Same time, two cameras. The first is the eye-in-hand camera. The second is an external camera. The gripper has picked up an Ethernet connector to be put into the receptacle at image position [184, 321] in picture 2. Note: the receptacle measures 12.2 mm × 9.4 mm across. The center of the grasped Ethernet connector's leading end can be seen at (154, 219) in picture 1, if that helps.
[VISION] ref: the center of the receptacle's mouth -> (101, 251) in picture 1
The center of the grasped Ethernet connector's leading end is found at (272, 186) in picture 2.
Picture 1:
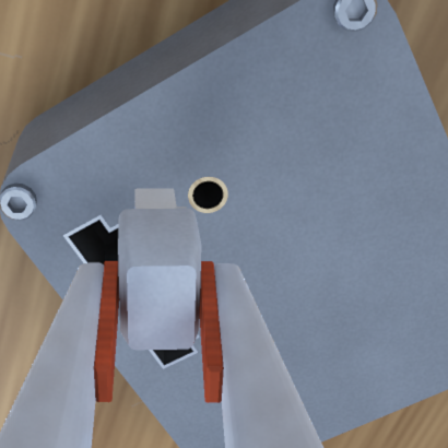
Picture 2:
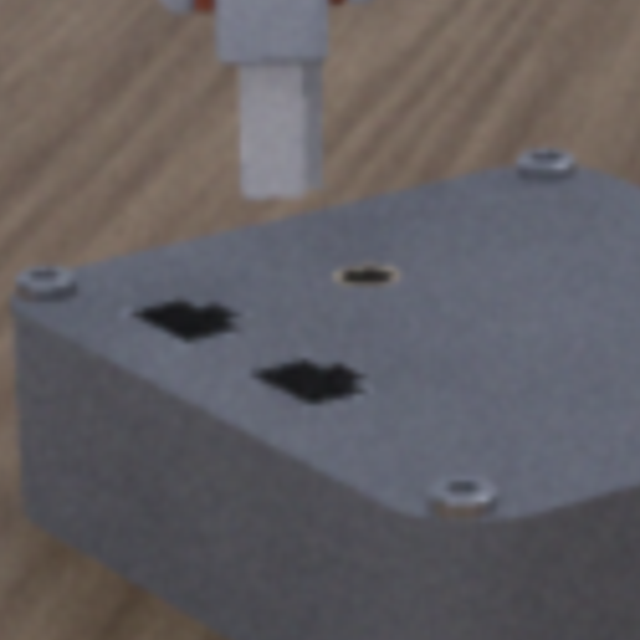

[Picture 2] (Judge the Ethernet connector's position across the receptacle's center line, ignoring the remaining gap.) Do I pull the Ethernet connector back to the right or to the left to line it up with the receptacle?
left

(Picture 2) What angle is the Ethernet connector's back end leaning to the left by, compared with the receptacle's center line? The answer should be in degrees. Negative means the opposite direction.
-1

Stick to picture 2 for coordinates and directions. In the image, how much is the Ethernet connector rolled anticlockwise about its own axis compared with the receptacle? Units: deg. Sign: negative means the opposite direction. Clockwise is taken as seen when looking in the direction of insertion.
-31

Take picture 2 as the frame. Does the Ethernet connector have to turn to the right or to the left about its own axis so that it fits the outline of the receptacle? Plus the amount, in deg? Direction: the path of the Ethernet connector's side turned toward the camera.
31 degrees right

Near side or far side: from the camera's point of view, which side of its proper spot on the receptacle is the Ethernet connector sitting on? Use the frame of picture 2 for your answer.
Far side
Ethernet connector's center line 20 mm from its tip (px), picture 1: (158, 270)
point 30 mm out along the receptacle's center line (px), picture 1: (92, 344)
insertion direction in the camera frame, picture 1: [-0.01, -0.54, 0.84]
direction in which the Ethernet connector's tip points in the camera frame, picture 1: [-0.03, -0.47, 0.88]
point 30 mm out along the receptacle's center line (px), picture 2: (172, 50)
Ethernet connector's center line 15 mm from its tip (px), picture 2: (270, 50)
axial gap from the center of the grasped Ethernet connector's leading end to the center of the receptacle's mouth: 10.6 mm
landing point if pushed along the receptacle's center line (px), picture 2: (275, 279)
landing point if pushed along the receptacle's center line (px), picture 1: (153, 193)

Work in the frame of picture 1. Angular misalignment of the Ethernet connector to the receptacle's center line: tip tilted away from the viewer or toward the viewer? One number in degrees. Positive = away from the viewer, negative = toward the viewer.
+5

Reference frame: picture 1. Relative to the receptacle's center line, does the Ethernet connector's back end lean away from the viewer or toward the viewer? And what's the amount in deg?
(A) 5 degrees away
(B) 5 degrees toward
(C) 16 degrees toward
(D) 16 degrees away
B
